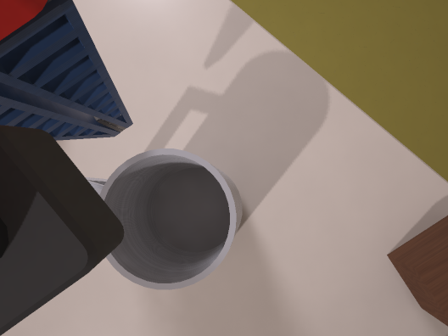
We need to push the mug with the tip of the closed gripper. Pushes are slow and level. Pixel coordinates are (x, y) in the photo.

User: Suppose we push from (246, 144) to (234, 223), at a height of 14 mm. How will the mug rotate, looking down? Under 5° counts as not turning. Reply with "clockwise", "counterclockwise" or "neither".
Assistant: clockwise
